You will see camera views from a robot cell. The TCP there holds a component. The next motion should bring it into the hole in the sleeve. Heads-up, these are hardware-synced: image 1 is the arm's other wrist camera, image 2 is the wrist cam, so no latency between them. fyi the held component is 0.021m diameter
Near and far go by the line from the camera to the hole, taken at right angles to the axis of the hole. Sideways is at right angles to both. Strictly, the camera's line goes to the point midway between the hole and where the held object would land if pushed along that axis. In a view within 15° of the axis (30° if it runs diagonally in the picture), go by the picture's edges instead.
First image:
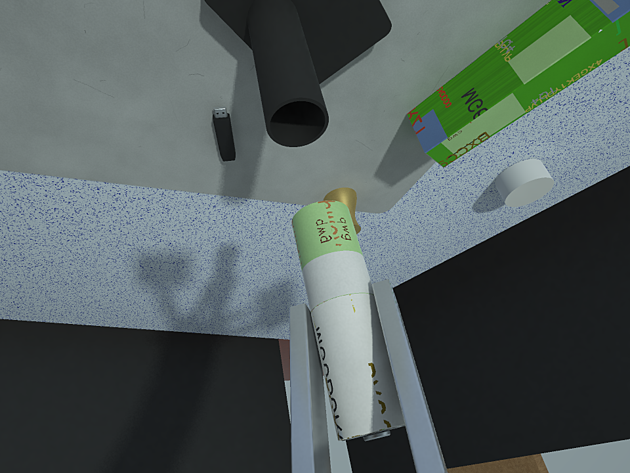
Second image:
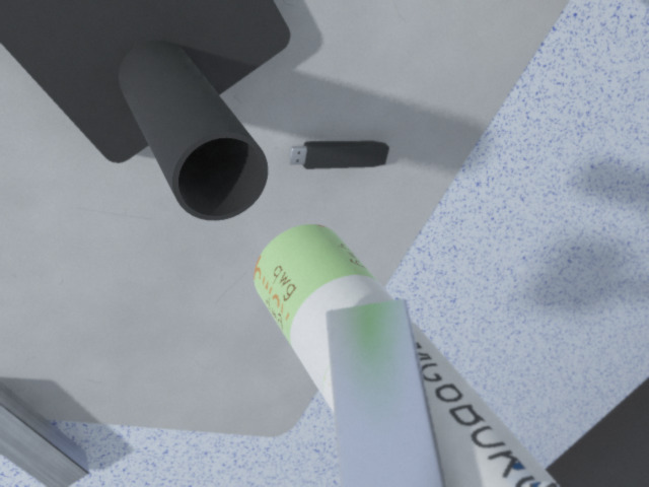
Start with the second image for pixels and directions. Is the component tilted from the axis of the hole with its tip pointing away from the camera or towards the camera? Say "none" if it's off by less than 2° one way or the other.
none
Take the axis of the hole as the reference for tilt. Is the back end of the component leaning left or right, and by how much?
Right, 2°
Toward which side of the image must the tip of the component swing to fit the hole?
Right
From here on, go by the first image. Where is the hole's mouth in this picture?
(297, 124)
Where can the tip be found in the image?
(320, 217)
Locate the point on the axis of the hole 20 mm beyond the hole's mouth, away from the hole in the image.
(306, 160)
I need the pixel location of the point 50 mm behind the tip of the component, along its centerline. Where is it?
(356, 357)
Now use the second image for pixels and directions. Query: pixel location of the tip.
(299, 265)
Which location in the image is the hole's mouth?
(221, 178)
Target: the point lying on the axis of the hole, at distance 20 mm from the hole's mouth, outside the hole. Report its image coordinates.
(246, 216)
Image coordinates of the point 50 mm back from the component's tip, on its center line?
(425, 434)
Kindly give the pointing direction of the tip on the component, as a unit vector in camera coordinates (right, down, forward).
[-0.43, -0.51, 0.75]
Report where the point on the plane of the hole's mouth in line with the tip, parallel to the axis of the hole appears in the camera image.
(236, 174)
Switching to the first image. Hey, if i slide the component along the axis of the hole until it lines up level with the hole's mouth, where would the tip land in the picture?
(299, 131)
